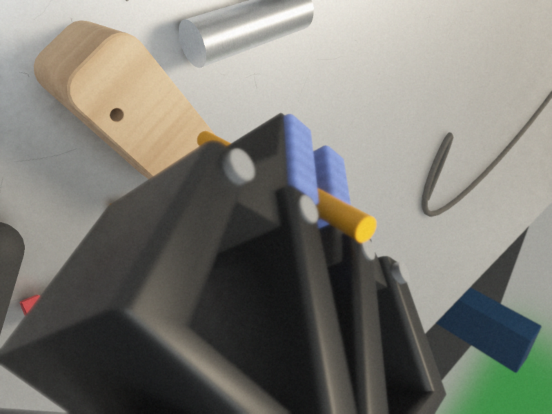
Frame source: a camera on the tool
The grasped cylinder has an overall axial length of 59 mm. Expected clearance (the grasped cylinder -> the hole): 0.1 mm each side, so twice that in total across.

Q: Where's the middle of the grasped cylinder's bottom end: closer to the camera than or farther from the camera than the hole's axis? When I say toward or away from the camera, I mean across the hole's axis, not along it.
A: Closer
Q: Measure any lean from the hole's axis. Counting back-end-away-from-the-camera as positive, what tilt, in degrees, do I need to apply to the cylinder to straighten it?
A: 9 degrees
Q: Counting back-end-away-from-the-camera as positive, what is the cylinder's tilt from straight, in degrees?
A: -9 degrees
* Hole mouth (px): (116, 115)
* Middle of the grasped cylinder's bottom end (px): (204, 139)
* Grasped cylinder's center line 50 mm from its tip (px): (328, 208)
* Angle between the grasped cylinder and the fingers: 44 degrees
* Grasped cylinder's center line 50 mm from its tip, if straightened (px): (352, 216)
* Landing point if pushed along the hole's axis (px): (116, 93)
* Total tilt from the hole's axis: 9 degrees
